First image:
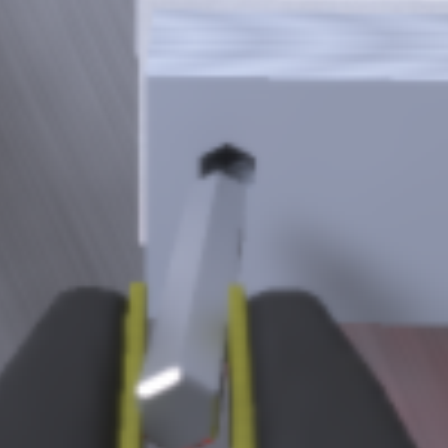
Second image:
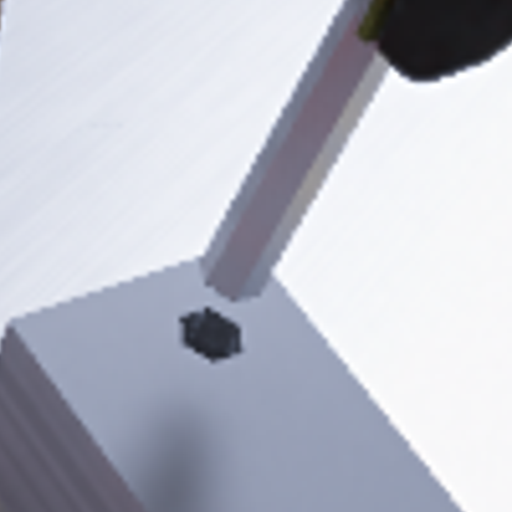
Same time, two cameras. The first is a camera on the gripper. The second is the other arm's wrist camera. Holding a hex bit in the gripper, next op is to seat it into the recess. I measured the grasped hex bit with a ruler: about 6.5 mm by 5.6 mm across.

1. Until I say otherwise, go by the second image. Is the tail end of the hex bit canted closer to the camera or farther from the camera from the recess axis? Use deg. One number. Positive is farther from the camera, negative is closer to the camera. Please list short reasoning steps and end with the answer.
Tip at [227, 281]
20 mm back along its center line: [321, 115]
If it were straight, that would be at [298, 131]
The difference has a component of 27.2 px farther from the camera
At about 7.39 px/mm, that's 27.2 / 7.39 = 3.7 mm
Its tail end leans asin(3.7 / 20) = 11° that way, so its tip points closer to the camera
=> 11
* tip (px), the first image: [218, 200]
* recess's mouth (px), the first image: [227, 171]
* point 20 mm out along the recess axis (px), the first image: [228, 270]
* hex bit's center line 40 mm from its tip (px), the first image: [188, 359]
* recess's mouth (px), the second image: [211, 334]
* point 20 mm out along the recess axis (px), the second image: [279, 191]
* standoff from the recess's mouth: 6.7 mm
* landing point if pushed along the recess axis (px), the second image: [206, 327]
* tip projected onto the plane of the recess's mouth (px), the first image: [218, 170]
